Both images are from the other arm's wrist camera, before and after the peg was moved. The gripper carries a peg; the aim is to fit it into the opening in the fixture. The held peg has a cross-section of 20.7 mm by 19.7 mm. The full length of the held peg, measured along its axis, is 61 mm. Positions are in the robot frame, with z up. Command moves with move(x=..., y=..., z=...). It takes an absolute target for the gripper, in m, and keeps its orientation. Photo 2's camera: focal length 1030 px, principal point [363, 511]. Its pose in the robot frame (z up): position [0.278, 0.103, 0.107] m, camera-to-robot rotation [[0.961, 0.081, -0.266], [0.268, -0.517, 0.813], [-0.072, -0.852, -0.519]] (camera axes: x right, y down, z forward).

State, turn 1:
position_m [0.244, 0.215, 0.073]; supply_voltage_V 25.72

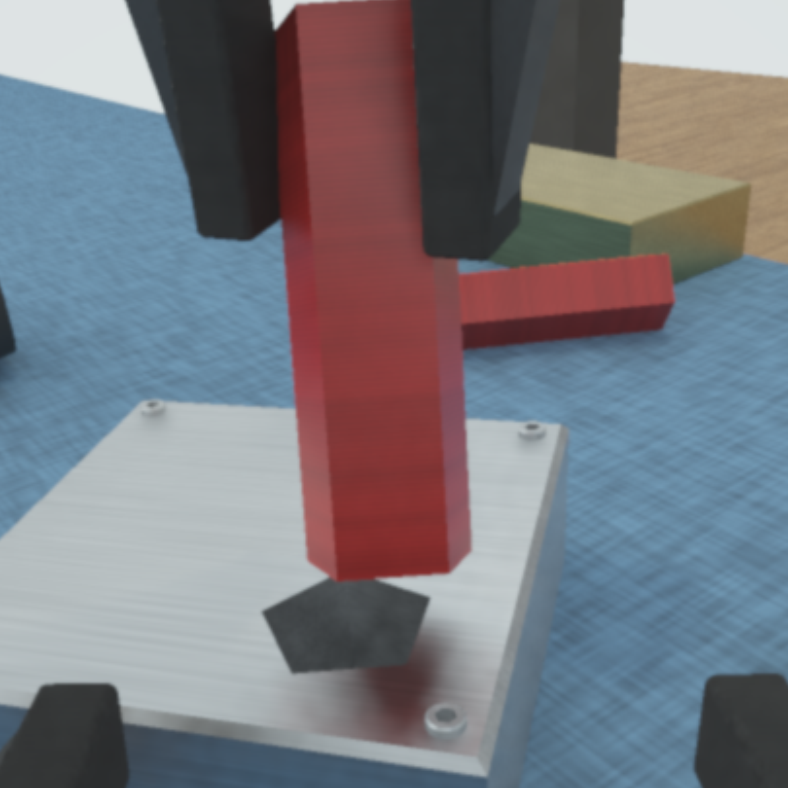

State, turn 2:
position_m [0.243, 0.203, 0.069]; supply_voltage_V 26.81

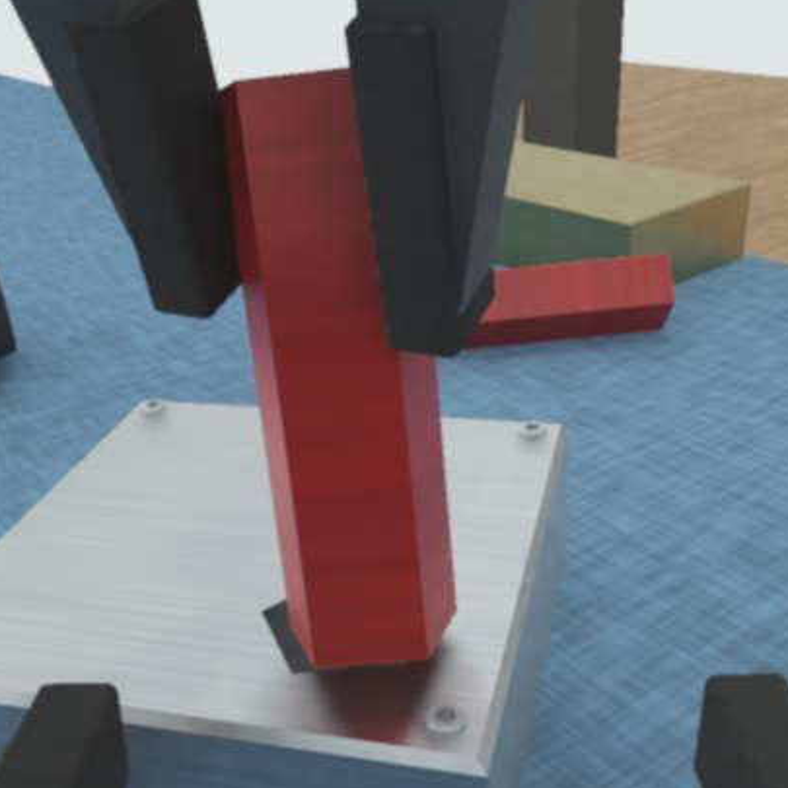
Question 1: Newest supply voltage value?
26.81 V
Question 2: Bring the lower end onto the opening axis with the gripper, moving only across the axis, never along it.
move(x=0.238, y=0.208, z=0.069)
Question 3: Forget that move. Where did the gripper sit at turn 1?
[0.244, 0.215, 0.073]
